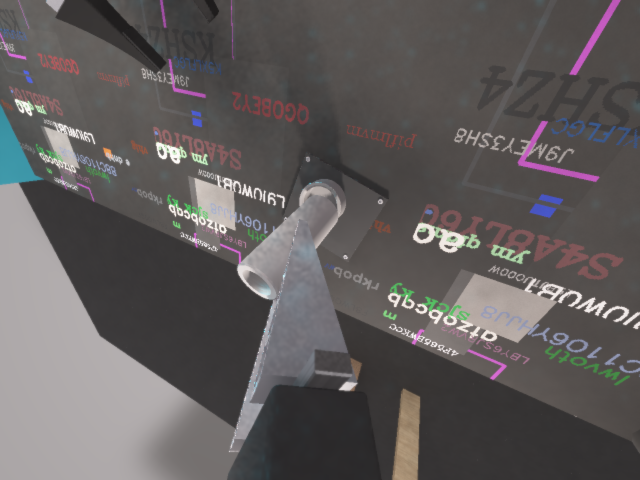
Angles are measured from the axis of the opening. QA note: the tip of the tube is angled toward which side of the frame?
Right
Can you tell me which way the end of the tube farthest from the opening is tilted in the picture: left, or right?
Left
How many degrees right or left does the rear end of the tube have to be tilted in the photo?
6° right.
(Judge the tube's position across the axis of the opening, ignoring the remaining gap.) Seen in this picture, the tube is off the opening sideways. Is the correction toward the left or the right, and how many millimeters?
Toward the left, 8.4 mm
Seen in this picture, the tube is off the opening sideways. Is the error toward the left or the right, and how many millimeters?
Toward the right, 8.4 mm
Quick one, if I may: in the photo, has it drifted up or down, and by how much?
Down, 1.9 mm
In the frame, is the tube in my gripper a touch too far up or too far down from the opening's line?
down
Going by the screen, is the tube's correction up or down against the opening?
The correction is up on the screen.
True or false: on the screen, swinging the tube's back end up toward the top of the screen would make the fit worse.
False
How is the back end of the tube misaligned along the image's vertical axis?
Tilted down
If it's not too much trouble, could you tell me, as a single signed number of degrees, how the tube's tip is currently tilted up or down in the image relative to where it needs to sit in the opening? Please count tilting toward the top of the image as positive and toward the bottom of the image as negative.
+15°
